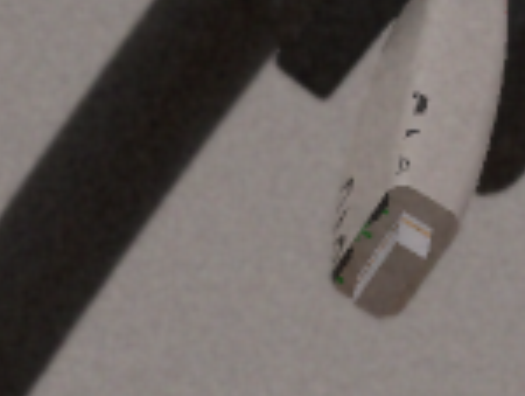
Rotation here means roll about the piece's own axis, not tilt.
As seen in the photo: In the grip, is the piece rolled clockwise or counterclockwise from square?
counterclockwise

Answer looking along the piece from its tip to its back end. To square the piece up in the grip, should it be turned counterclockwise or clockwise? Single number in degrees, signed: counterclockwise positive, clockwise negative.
-5
